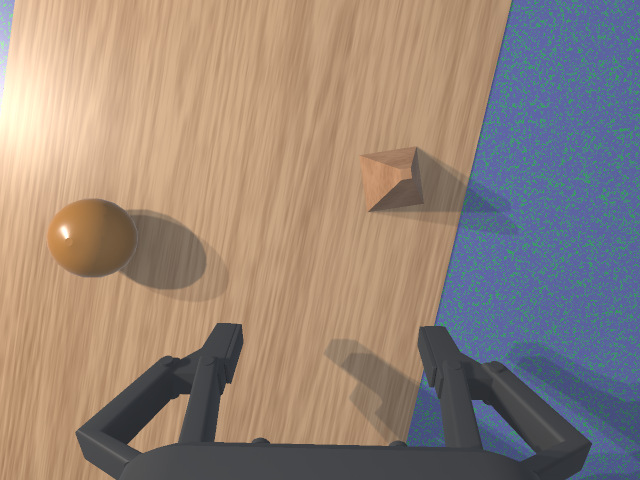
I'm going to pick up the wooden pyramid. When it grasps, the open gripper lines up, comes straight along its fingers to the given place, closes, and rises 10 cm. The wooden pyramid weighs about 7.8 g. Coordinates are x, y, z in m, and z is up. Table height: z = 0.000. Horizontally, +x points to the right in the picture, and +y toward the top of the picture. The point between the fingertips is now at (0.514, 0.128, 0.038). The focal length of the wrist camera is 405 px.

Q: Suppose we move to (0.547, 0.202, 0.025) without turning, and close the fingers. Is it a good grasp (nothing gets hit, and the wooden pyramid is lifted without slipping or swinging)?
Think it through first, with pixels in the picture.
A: Open fingertips: (319, 160) and (490, 160)
Their height above the table: 0.025 m
Way in: clear.
The fingers overlap it by 0.017 m from their tips.
Width at the pads: 0.013 m
Once gripped, the pads press on it about 20° from head-on.
Weight: about 7.8 g
Center of mass: (395, 178)
The pads can hold that.
Answer: Yes.

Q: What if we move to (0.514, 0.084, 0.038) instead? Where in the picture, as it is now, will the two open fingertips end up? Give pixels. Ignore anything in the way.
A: (244, 429) and (415, 433)
